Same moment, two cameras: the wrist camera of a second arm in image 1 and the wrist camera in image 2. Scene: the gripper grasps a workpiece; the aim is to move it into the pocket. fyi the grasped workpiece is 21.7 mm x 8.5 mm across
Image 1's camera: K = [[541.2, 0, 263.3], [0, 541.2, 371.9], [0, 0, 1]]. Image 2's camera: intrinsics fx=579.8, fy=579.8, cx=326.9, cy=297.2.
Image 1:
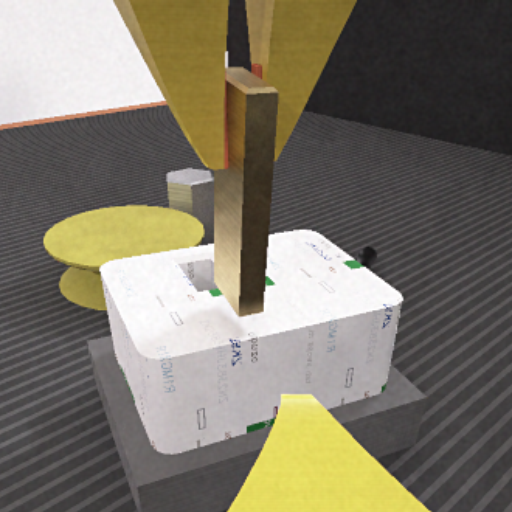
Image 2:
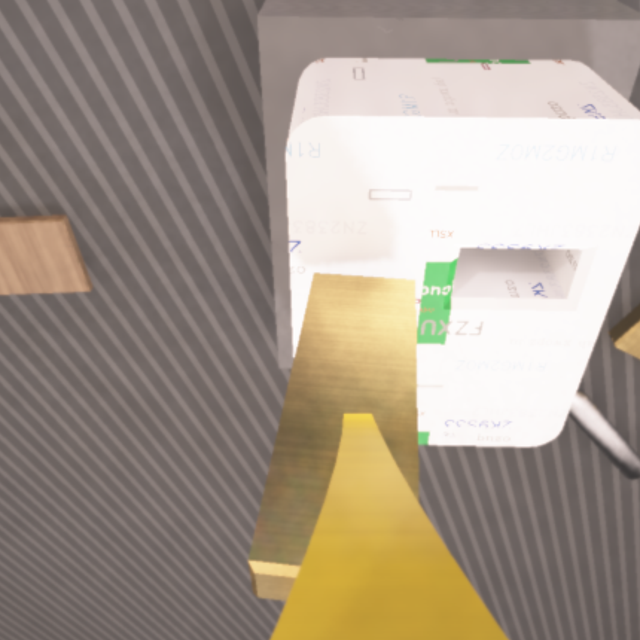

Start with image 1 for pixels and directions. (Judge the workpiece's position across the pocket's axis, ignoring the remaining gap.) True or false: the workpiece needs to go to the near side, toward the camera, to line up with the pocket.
False
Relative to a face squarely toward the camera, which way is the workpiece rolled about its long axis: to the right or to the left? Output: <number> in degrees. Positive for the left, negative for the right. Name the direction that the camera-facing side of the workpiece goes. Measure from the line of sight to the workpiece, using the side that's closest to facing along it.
-23
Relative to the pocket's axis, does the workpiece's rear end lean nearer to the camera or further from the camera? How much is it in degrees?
5 degrees nearer
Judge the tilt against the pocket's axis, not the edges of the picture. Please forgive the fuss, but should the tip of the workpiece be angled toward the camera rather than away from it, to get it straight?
Yes
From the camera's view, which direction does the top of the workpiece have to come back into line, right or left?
Left
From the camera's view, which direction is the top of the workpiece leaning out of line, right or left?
Right
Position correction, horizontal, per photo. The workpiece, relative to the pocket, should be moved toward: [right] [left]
Left
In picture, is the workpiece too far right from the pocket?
Yes
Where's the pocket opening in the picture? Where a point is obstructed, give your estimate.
(205, 270)
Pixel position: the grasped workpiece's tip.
(238, 299)
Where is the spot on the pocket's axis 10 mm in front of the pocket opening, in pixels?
(203, 245)
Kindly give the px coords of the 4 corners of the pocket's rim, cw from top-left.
(176, 259), (210, 253), (235, 282), (199, 289)
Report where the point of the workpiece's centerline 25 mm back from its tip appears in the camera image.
(240, 228)
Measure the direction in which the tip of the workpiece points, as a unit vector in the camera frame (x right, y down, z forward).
[-0.06, 0.75, 0.66]
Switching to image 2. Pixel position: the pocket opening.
(517, 279)
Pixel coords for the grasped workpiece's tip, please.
(363, 289)
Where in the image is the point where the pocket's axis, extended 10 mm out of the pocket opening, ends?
(528, 306)
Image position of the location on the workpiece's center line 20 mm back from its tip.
(357, 351)
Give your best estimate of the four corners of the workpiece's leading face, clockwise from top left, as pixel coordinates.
(318, 273), (410, 280), (408, 304), (318, 297)
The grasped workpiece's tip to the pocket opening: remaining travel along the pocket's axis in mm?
5 mm
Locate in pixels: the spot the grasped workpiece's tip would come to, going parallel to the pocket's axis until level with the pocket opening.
(363, 275)
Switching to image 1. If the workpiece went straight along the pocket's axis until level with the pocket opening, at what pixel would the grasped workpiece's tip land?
(238, 313)
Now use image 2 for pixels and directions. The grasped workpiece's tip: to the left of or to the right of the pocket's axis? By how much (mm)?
33 mm left
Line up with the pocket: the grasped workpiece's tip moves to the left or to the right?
right
